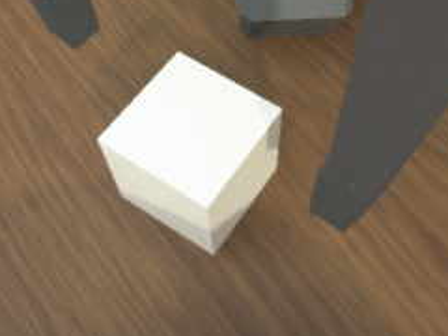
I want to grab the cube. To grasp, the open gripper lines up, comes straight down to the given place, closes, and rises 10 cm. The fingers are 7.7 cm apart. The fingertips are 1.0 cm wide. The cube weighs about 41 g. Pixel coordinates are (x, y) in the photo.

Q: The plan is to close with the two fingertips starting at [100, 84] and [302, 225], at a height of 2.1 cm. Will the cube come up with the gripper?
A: Yes.
